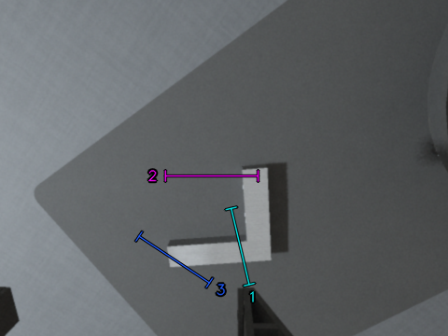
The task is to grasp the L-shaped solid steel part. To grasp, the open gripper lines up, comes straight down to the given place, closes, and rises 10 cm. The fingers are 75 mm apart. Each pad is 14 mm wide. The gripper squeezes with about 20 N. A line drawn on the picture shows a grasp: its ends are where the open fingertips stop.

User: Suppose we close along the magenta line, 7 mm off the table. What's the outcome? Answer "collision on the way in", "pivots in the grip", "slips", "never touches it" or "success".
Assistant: collision on the way in
